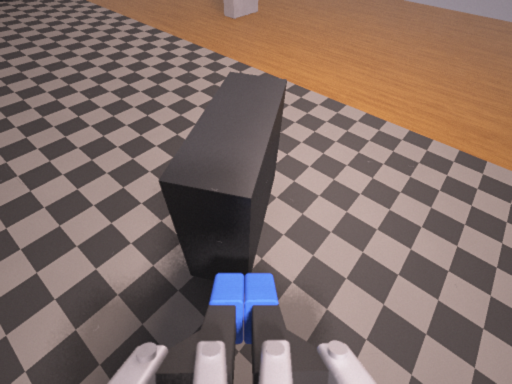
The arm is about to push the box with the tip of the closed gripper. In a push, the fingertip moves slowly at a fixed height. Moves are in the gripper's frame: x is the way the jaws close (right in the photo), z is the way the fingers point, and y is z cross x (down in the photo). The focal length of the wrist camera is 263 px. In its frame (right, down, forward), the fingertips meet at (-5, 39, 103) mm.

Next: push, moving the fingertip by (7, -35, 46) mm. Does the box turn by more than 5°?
Yes

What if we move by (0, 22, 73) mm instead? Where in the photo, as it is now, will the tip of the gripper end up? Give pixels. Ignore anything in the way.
(244, 259)

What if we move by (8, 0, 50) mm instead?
(259, 242)

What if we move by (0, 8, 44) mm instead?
(244, 259)

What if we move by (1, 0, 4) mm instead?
(247, 286)

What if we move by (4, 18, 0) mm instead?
(254, 331)

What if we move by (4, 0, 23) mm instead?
(252, 264)
